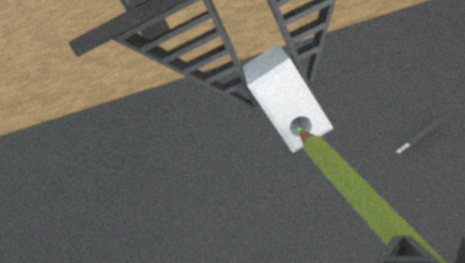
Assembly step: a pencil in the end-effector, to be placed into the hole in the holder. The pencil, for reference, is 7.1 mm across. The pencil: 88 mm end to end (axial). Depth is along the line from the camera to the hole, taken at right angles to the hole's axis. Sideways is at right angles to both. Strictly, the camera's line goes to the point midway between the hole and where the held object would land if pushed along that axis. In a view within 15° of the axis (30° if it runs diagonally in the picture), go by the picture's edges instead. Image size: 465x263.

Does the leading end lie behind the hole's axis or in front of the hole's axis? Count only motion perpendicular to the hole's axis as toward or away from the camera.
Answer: In front

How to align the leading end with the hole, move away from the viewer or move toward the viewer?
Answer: Away

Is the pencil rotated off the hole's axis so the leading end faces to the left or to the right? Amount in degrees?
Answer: 9.1° left

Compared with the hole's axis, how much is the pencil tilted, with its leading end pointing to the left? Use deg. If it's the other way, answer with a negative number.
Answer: 9.1

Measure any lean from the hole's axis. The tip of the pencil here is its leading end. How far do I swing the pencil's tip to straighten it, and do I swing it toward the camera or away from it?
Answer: 9.9°, away from the camera

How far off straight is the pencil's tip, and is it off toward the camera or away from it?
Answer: 9.9°, toward the camera

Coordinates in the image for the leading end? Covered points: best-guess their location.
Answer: (298, 128)

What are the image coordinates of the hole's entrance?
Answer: (300, 126)

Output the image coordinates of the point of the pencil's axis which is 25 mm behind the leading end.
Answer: (331, 164)

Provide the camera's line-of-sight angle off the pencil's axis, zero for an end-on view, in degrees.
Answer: 33.8

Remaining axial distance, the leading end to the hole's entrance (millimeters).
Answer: 8 mm

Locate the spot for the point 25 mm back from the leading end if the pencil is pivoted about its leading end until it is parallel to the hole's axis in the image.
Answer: (313, 159)

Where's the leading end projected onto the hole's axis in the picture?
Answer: (305, 134)

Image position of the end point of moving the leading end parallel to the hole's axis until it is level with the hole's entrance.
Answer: (294, 120)
